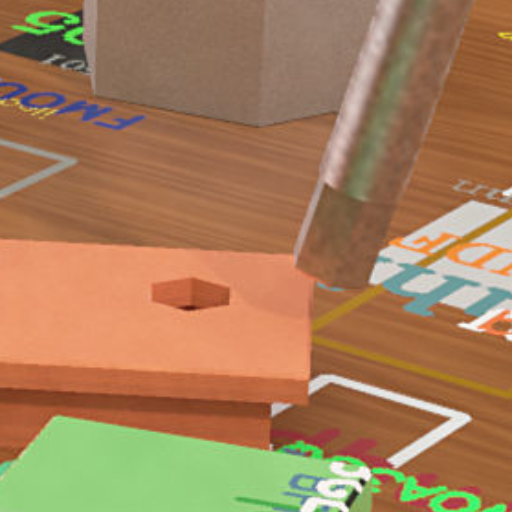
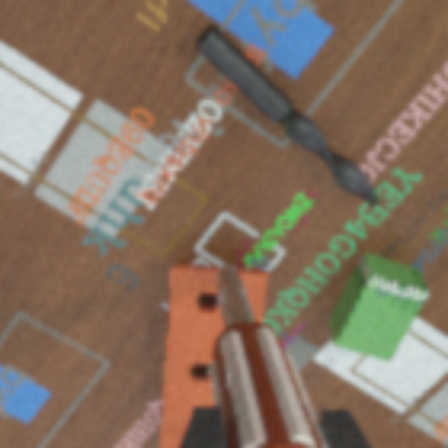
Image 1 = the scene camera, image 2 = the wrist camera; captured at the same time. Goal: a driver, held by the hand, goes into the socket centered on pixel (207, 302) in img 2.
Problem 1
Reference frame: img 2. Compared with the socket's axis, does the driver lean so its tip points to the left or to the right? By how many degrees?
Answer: Left, 3°

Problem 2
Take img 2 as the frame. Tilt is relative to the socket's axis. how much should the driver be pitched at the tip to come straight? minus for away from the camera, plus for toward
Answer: +15°

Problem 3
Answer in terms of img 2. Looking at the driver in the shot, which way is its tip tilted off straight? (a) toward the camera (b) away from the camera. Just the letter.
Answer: b

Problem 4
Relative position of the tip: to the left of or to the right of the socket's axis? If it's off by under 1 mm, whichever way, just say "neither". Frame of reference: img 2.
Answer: Right

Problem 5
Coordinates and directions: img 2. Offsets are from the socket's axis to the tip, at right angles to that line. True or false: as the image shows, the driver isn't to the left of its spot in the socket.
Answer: True

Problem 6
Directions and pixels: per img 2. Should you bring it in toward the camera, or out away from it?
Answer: Out away from it

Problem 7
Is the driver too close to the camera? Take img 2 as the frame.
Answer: Yes.
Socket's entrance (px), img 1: [190, 294]
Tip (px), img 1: [328, 272]
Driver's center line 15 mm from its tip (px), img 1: [376, 138]
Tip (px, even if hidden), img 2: [227, 276]
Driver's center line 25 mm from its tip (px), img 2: [233, 299]
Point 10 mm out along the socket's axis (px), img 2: [207, 319]
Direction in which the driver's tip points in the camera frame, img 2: [-0.05, -0.28, 0.96]
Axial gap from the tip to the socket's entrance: 5.2 mm
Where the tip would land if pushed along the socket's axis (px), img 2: [226, 268]
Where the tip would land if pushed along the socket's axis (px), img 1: [325, 321]

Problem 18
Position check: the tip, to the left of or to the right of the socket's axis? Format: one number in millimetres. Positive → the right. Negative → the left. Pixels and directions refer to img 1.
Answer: 13.6

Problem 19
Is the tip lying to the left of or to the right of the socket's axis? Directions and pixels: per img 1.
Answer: Right
